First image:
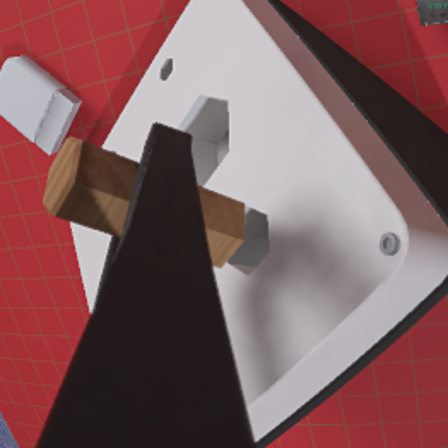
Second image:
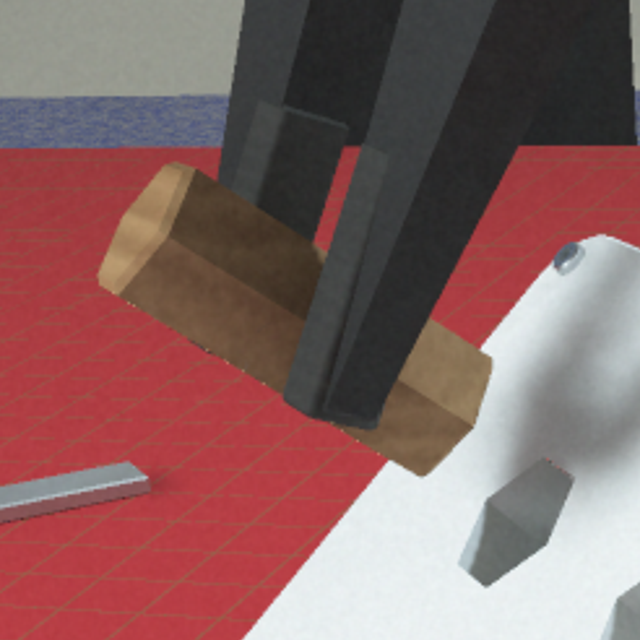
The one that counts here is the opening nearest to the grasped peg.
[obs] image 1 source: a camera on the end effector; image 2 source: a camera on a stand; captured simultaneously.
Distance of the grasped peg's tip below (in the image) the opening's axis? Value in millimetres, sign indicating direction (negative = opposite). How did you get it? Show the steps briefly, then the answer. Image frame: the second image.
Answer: Tip at (449, 415), opening at (515, 521)
Gap along the axis ≈ 13.1 mm
Pushed straight in, it lands at (523, 477)
Its miss has a component of 39.0 px up in the image
Scale that way ≈ 8.27 px/mm
Offset = 39.0 / 8.27 = 4.7 mm
Answer: -4.7
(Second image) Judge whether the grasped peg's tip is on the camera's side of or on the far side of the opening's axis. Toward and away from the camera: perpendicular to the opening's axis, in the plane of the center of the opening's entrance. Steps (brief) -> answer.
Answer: The second image: tip at (449, 415), opening at (515, 521)
The first image: tip at (225, 232), opening at (247, 240)
Let g be the gap along the axis, d the offset away from the second image's camera, and s the offset downward in the second image
s ≈ -4.7 mm
In the second image it looks 14.2 mm out along the axis: 0.88 g + 0.47 d = 14.2
In the first image it looks 5.4 mm out along the axis: 0.77 g - 0.44 d + 0.46 s = 5.4
Solving: g = 13.1 mm, d = 5.7 mm
Answer: Far side
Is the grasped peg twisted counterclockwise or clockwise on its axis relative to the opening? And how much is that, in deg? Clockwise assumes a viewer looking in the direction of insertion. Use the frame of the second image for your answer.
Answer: Counterclockwise, 3 degrees
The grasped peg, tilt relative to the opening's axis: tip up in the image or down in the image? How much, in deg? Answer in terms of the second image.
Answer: Up, 8 degrees
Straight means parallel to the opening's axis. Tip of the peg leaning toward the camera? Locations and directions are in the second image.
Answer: Yes
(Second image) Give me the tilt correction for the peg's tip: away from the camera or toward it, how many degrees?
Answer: Away from the camera, 2°
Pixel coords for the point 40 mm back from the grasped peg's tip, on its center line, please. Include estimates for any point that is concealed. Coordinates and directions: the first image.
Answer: (75, 179)
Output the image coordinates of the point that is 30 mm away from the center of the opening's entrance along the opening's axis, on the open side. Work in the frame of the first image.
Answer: (150, 222)
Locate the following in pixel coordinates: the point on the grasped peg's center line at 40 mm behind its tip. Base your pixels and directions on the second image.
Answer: (170, 241)
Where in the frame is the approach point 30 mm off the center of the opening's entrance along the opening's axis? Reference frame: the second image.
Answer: (336, 373)
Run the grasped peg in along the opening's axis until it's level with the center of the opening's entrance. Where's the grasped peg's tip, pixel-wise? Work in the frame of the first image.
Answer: (265, 239)
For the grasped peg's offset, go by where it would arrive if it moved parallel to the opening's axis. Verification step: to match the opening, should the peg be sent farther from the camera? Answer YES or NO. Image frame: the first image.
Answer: YES
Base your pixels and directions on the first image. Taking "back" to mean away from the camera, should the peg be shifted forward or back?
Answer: back
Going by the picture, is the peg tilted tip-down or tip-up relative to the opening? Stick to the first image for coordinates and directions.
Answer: tip-down
